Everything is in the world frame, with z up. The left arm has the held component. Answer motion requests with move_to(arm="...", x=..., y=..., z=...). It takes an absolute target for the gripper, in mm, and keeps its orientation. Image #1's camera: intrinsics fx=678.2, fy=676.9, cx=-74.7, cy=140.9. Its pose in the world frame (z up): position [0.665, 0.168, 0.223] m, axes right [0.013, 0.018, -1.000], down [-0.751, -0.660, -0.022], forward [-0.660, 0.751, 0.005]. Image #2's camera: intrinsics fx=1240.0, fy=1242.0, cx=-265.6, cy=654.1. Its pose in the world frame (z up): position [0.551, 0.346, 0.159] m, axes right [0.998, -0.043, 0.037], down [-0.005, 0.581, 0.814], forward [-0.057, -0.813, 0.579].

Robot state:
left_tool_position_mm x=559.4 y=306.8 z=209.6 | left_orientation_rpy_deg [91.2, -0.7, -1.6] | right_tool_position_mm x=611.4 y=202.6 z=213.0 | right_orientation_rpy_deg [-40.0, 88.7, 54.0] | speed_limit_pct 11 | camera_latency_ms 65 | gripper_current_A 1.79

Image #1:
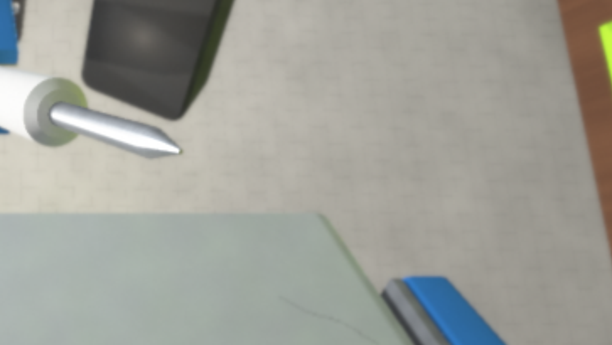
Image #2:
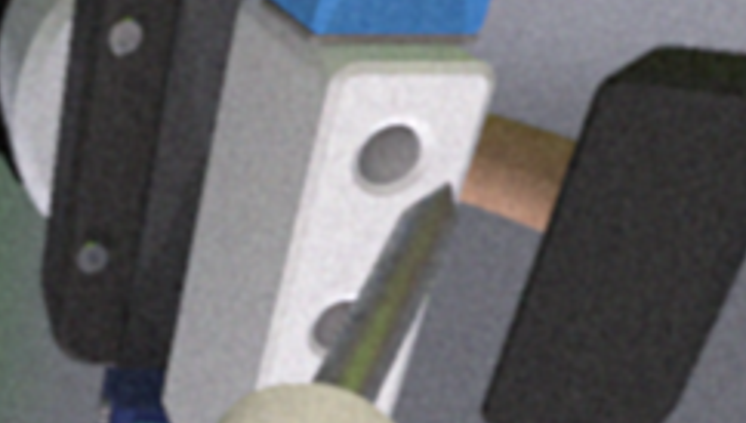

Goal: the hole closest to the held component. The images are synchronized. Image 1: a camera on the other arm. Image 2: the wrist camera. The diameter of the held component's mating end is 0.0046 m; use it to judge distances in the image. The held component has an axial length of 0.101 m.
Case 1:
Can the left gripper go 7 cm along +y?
move_to(arm="left", x=559.4, y=376.8, z=209.6)
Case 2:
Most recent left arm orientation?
[91.2, -0.7, -1.6]
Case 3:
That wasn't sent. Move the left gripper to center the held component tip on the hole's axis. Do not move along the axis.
move_to(arm="left", x=562.4, y=306.9, z=213.2)
